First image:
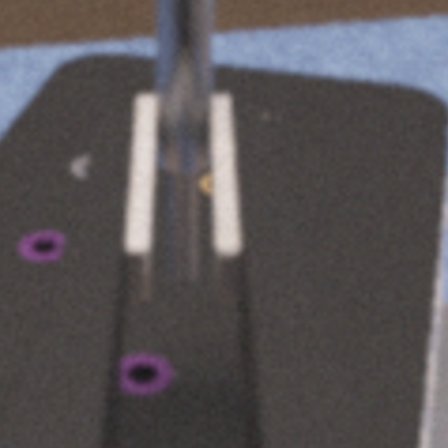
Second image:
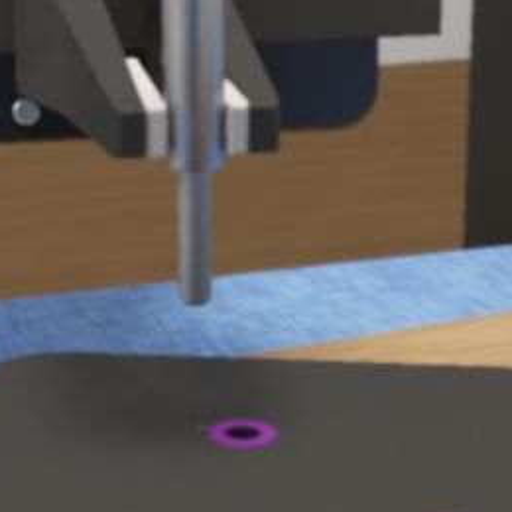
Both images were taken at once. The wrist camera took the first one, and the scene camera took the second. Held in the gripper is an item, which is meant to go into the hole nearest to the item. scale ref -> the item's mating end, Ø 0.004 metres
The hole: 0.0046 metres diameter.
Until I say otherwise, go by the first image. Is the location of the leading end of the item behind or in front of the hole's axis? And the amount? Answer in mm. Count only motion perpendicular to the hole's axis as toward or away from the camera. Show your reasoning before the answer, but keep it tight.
The first image: lower end at [182, 280], hole at [142, 373]
The second image: lower end at [195, 302], hole at [242, 433]
Let g be the gap along the axis, d the offset away from the first image's camera, and s the offset to the right in the first image
s ≈ 5.5 mm
In the first image it looks 11.9 mm out along the axis: 0.8 g + 0.6 d - 0.01 s = 11.9
In the second image it looks 16.2 mm out along the axis: 0.93 g - 0.37 d - 0.07 s = 16.2
Solving: g = 16.8 mm, d = -2.5 mm
Final answer: 2.5 mm in front
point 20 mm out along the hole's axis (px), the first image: [142, 249]
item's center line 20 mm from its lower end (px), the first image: [183, 145]
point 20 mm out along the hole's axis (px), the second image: [242, 282]
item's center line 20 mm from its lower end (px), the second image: [194, 147]
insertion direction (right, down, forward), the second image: [0.03, 0.97, 0.26]
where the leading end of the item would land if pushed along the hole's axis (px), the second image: [196, 428]
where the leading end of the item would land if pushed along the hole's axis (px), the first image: [181, 385]
